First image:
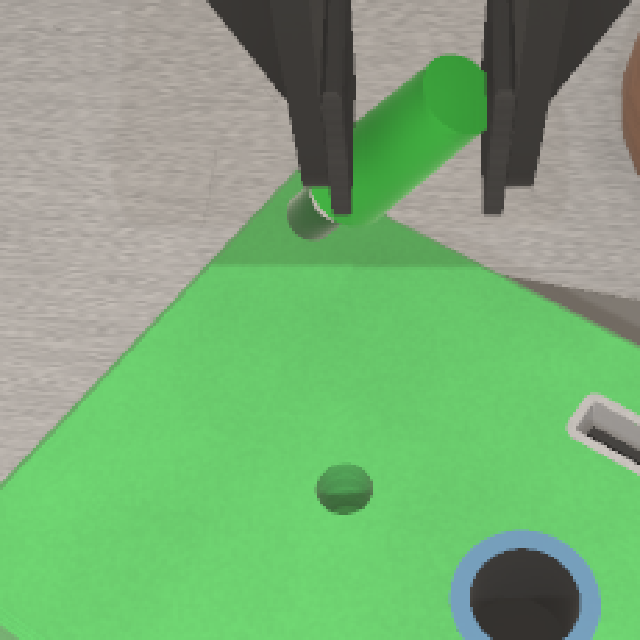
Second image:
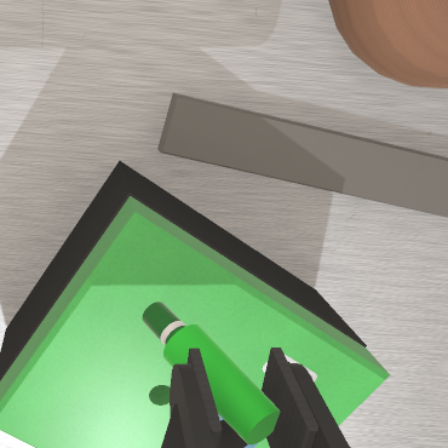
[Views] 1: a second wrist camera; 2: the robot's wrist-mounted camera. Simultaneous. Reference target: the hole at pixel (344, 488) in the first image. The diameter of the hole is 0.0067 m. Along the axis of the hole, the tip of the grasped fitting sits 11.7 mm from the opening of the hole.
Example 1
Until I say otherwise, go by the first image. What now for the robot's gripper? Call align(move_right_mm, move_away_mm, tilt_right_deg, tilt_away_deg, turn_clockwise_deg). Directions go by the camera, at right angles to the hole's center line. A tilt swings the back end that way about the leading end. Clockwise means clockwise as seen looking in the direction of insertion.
align(1.1, -31.5, -27, 20, 0)

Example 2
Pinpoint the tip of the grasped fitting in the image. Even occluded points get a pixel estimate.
(308, 217)

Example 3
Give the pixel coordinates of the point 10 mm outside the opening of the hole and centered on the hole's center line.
(340, 446)

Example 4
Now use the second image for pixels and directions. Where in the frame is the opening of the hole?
(161, 395)

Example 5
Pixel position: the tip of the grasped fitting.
(153, 312)

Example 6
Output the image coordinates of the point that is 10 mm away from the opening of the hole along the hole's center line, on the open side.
(166, 418)

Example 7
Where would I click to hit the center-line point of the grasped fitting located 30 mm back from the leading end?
(243, 406)

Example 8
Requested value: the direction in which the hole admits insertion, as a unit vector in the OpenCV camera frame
[-0.01, -0.40, 0.91]

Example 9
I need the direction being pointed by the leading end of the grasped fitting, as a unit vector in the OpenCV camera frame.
[-0.50, -0.56, 0.66]

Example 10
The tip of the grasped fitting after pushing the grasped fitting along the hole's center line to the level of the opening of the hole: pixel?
(147, 290)

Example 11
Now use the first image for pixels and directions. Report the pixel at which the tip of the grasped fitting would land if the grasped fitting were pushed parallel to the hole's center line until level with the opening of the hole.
(314, 275)
